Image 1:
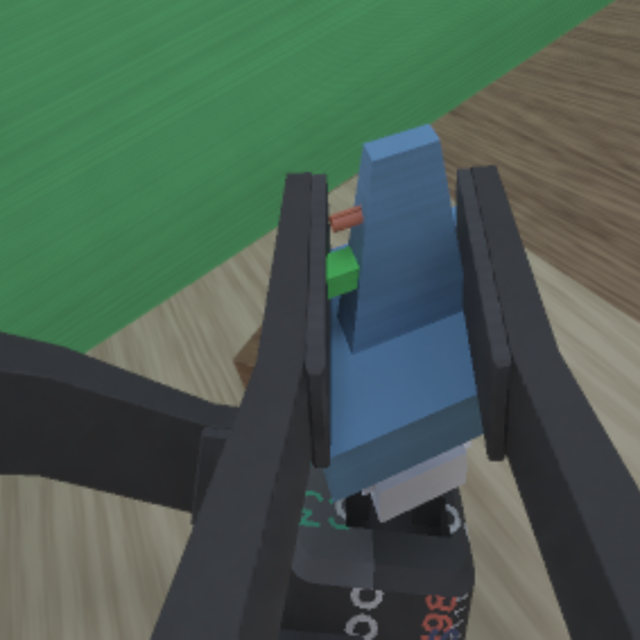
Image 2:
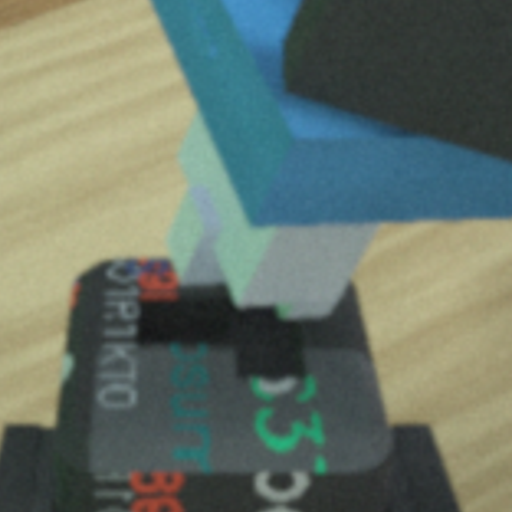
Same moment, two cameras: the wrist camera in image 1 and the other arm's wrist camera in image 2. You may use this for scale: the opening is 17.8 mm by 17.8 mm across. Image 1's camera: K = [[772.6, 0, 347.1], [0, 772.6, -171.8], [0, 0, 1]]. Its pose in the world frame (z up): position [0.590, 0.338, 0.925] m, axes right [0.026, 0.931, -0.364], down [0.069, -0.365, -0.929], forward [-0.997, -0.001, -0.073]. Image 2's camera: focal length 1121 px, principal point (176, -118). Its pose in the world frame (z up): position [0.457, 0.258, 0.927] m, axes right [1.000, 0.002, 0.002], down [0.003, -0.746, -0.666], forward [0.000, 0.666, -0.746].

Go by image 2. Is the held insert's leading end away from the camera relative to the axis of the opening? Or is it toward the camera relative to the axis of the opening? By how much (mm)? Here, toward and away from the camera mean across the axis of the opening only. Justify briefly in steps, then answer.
Image 2: leading end at (235, 261), opening at (217, 319)
Image 1: leading end at (404, 456), opening at (394, 483)
Let g be the gap along the axis, d the offset away from image 2's camera, and s the offset to the right in image 2
s ≈ 1.9 mm
In image 2 it looks 5.9 mm out along the axis: 0.77 g + 0.64 d - 0.01 s = 5.9
In image 1 it looks 1.1 mm across the axis (right is positive): 0.99 d + 0.17 s = 1.1
Solving: g = 7.0 mm, d = 0.8 mm
=> away, 0.8 mm
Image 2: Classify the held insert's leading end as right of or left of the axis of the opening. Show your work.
Leading end at (235, 261), opening at (217, 319)
Gap along the axis ≈ 7.0 mm
Pushed straight in, it lands at (234, 315)
Its miss has a component of 17.2 px right
Scale that way ≈ 9.17 px/mm
Offset = 17.2 / 9.17 = 1.9 mm
=> right
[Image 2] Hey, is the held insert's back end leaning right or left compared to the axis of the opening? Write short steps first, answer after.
Leading end at (235, 261)
20 mm back along its center line: (302, 126)
If it were straight, that would be at (239, 96)
The difference has a component of 61.9 px right
At about 9.98 px/mm, that's 61.9 / 9.98 = 6.2 mm
Its back end leans asin(6.2 / 20) = 18° that way, so its leading end points left
=> right
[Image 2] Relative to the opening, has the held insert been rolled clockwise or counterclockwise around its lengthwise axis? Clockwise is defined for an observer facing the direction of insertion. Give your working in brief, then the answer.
Across its leading end, its midline runs from (173, 264) to (295, 258)
Matched to the opening, that would run from (170, 245) to (300, 277)
So it's rolled about 20° counterclockwise
=> counterclockwise
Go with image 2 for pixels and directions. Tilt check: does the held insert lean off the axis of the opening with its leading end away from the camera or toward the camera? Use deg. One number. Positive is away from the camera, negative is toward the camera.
+10
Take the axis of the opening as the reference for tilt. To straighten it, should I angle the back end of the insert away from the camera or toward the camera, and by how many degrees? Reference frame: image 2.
Away from the camera, 10 degrees
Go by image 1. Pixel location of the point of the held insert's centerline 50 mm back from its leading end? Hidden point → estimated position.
(402, 246)
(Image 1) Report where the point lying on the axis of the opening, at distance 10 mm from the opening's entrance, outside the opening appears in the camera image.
(402, 430)
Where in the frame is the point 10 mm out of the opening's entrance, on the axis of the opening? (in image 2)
(218, 241)
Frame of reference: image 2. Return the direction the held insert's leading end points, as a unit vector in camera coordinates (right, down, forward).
[-0.30, 0.83, 0.47]
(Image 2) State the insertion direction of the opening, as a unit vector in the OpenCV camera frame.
[0.00, 0.95, 0.32]
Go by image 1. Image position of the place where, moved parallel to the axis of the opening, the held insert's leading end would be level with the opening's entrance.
(398, 493)
